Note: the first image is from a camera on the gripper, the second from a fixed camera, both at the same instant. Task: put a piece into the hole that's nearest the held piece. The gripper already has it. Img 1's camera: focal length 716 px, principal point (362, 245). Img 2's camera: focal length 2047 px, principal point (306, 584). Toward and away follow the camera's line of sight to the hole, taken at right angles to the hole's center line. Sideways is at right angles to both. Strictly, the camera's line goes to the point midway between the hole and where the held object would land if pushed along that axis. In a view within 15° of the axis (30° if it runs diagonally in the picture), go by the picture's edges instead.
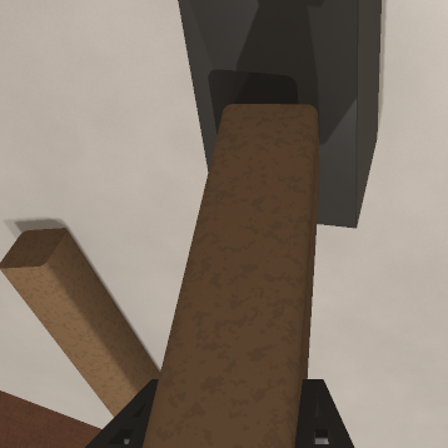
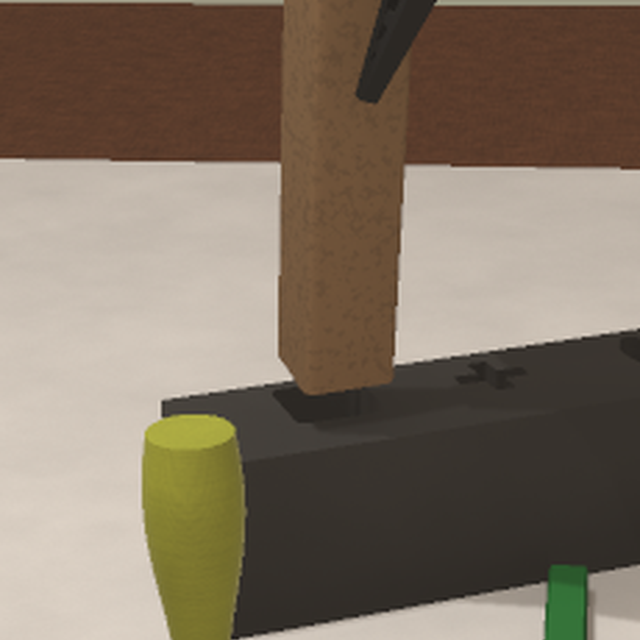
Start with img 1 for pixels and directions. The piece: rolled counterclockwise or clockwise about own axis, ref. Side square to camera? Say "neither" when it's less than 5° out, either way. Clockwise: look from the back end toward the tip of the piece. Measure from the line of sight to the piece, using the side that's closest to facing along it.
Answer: counterclockwise

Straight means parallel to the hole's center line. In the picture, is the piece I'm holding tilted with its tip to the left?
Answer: Yes

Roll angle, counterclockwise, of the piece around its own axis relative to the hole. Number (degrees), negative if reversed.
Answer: 0

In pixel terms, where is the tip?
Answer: (273, 143)

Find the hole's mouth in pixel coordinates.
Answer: (255, 111)

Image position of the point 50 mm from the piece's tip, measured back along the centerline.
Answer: (254, 272)

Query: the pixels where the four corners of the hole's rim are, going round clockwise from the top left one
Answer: (206, 68), (296, 76), (301, 151), (218, 143)

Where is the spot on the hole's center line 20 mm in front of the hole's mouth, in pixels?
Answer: (237, 151)

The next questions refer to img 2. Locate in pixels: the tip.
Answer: (334, 366)

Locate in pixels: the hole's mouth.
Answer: (328, 400)

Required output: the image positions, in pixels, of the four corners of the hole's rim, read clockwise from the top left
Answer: (268, 390), (356, 377), (389, 410), (298, 424)

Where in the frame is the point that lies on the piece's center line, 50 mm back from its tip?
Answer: (341, 194)

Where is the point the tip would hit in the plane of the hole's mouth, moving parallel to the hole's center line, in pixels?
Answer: (335, 412)

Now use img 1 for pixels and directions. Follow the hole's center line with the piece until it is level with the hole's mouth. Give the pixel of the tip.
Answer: (284, 116)
